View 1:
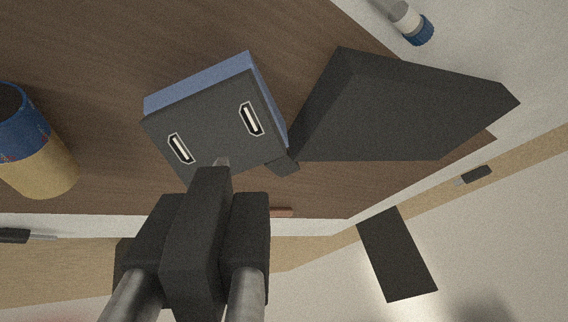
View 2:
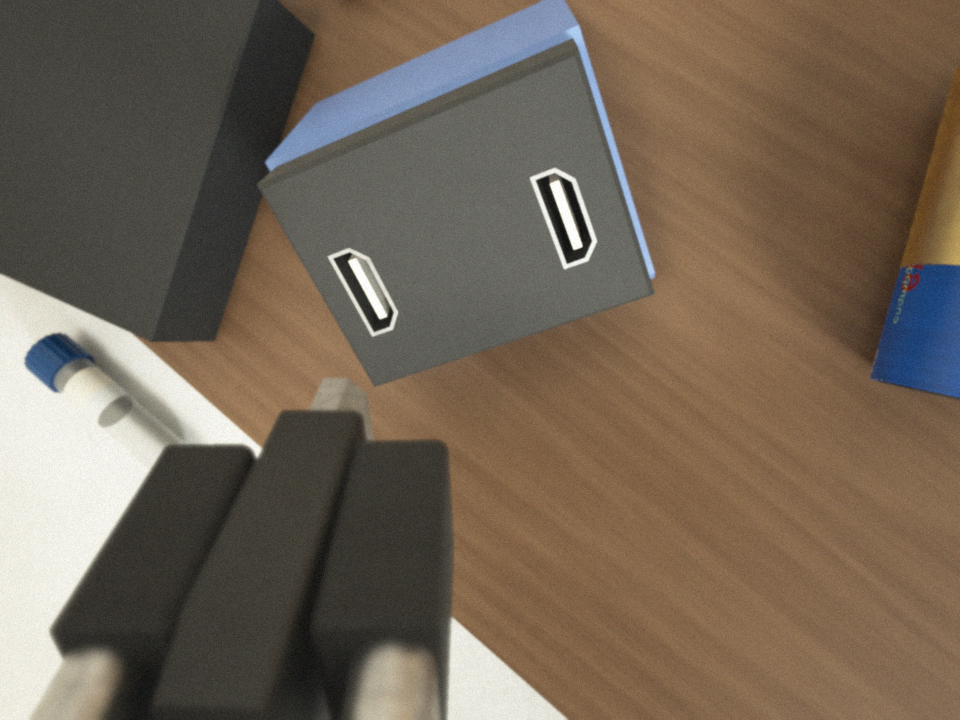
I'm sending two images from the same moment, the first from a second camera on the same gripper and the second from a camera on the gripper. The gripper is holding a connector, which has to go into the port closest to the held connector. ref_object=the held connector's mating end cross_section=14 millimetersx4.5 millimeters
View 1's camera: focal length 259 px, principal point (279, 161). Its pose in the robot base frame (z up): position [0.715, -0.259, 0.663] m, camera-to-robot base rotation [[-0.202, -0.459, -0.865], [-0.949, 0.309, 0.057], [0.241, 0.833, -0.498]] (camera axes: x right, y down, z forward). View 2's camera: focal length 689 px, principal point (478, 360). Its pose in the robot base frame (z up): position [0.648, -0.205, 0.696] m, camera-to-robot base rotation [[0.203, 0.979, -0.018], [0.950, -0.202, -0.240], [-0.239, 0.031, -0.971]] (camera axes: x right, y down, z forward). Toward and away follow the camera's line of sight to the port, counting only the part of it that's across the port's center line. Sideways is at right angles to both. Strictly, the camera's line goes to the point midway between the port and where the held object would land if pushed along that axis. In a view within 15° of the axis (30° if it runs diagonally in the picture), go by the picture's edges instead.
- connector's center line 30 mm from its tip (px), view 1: (201, 264)
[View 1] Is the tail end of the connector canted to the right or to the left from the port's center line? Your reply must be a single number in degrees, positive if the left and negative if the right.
0
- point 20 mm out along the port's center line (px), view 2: (340, 354)
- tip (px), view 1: (223, 177)
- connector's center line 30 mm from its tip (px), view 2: (270, 674)
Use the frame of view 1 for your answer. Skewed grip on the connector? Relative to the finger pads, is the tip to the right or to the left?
left
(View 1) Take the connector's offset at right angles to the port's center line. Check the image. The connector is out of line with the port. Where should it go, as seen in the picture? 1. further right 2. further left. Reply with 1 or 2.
1
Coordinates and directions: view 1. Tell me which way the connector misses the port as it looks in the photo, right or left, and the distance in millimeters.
Left, 5.2 millimeters
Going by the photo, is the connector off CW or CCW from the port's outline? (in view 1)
It's off 21° CW.
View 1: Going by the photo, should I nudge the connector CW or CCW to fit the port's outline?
Nudge it 21° CCW.
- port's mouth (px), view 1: (250, 120)
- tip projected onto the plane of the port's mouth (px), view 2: (403, 278)
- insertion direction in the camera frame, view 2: [0.05, -0.52, 0.85]
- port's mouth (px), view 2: (367, 291)
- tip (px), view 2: (352, 429)
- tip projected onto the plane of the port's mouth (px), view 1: (236, 126)
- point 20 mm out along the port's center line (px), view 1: (248, 140)
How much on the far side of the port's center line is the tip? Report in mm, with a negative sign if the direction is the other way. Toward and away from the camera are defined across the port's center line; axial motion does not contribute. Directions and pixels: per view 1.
+4.0
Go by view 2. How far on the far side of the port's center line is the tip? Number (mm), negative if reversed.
-4.7
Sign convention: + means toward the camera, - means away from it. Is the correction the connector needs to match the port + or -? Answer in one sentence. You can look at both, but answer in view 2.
The correction is -.
